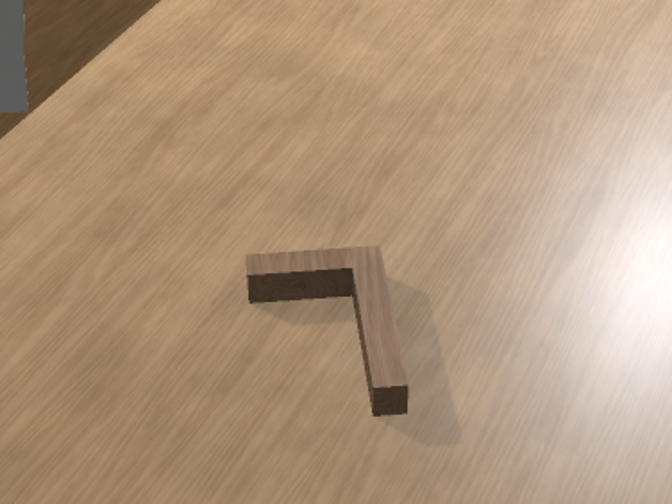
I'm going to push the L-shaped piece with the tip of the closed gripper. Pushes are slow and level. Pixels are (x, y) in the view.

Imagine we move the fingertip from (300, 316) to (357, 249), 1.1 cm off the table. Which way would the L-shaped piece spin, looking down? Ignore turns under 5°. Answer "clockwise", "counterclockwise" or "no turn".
clockwise
